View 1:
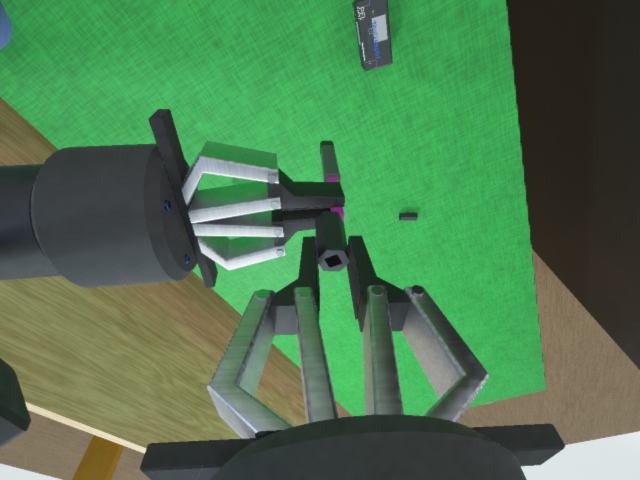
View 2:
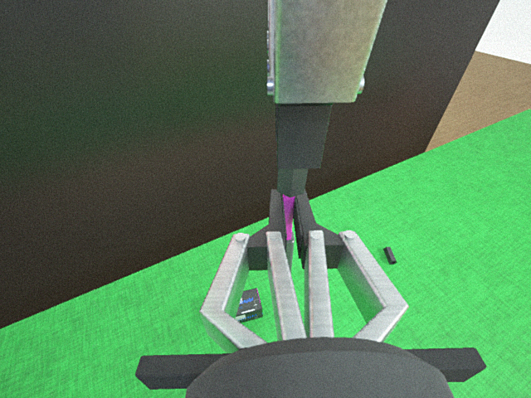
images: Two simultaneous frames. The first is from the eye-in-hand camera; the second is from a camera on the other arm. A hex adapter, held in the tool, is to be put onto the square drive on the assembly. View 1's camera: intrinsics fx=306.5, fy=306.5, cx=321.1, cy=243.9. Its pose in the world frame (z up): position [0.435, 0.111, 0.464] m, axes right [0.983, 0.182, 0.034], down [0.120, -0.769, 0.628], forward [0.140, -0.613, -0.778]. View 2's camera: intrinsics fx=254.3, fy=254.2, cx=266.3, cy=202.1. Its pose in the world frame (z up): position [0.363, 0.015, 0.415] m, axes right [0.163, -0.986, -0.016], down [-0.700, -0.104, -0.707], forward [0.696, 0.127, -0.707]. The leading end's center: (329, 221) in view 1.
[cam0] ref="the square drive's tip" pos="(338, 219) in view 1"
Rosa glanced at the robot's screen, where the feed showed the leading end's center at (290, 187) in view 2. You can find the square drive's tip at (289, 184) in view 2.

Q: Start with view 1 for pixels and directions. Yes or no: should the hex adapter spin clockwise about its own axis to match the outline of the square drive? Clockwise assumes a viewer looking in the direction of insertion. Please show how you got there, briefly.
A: Across its leading end, its midline runs from (318, 225) to (341, 216)
Matched to the square drive, that would run from (316, 221) to (342, 221)
So it's rolled about 24° counterclockwise
Answer: Yes

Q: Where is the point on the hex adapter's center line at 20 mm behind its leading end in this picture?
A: (331, 246)

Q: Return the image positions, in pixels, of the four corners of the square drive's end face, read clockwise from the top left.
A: (332, 214), (344, 213), (344, 223), (332, 223)

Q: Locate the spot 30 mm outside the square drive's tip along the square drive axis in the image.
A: (344, 255)

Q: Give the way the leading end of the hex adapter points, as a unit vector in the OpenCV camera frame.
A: [-0.04, -0.66, 0.75]

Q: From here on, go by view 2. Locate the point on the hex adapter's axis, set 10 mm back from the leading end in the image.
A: (292, 172)

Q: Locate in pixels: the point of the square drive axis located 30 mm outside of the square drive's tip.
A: (292, 132)

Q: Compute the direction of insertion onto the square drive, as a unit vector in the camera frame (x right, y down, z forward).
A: [0.02, 0.72, 0.70]

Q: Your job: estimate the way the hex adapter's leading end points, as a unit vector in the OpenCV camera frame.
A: [-0.02, 0.71, 0.70]

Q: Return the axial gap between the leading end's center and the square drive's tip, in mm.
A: 1.8

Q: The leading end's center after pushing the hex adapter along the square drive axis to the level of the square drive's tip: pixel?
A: (290, 190)

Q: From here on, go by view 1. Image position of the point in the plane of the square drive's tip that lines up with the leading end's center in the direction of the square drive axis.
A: (329, 219)

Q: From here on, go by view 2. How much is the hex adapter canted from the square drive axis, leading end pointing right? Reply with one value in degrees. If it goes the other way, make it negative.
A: -2

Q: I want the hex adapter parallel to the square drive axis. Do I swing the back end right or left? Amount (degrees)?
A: 2° left
